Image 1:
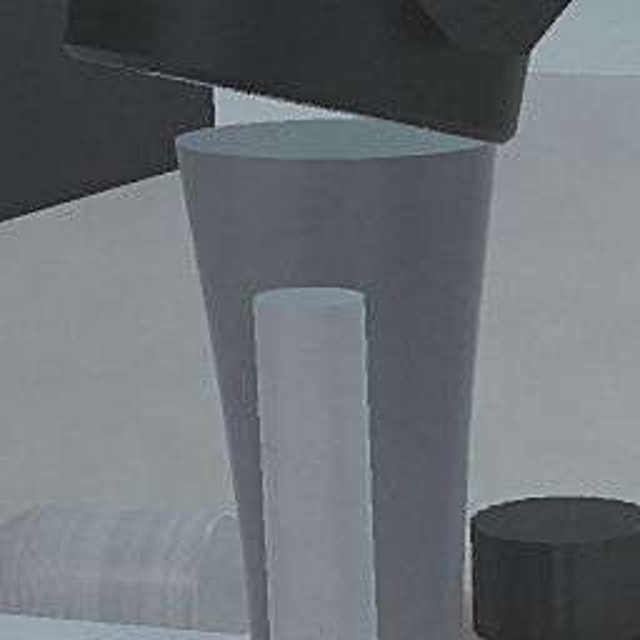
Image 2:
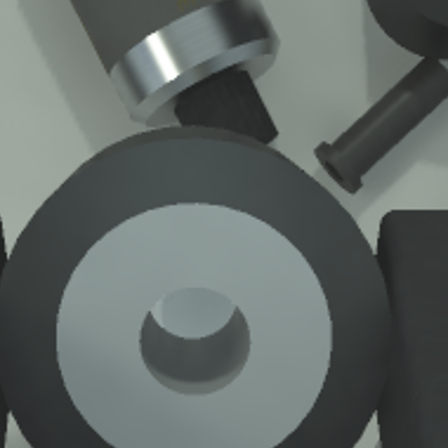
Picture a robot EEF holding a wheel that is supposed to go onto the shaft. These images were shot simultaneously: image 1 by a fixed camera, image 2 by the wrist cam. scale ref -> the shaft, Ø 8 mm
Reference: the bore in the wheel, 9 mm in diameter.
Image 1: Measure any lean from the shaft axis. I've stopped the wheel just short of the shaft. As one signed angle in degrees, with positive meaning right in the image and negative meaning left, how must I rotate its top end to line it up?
-12°

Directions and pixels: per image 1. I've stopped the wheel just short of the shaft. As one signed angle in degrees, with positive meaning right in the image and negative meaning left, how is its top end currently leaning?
12°

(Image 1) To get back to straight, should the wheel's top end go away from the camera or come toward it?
Toward

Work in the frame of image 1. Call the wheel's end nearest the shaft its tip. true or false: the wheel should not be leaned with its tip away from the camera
false

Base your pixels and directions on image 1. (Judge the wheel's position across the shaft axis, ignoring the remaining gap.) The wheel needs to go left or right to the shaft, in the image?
Right

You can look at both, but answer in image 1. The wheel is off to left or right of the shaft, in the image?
Left

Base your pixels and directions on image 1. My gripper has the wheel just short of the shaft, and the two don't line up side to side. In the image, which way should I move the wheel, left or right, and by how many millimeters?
Right, 1 mm

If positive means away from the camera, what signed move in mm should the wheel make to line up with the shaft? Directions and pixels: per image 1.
+1 mm
